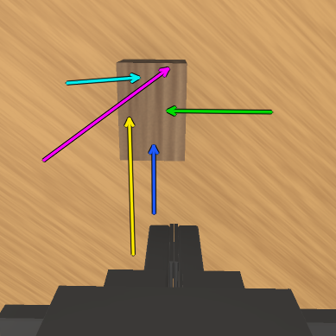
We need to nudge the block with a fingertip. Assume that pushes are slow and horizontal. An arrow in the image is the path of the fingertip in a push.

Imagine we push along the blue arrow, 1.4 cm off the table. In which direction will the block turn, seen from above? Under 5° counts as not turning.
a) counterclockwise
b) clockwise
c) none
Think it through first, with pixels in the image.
The push goes from (154, 213) to (153, 146).
In the image, it goes mostly up.
The center of mass is at (153, 108).
The push's line passes through the center of mass.
Pushing up, through the center of mass, slides it with almost no turn.
Answer: c
